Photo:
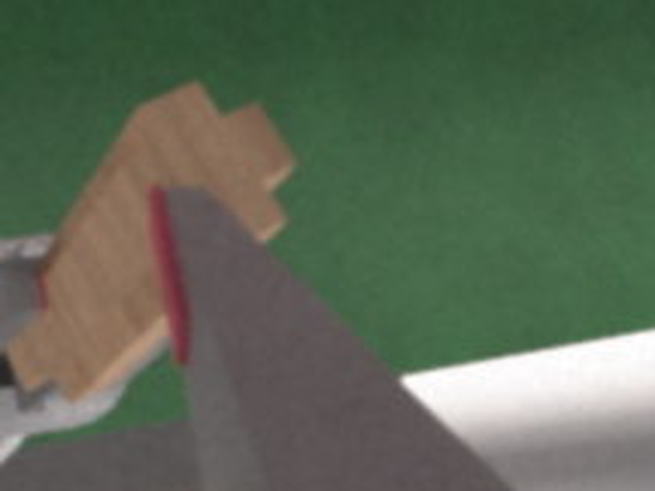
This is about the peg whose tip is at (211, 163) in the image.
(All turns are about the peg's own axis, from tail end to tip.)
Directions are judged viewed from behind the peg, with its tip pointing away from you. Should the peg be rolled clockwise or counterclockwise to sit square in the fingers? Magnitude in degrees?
Counterclockwise, 18°
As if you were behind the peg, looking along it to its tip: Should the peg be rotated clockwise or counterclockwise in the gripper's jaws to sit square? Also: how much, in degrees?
Counterclockwise, 18°
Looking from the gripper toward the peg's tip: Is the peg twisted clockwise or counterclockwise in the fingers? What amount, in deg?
Clockwise, 18°
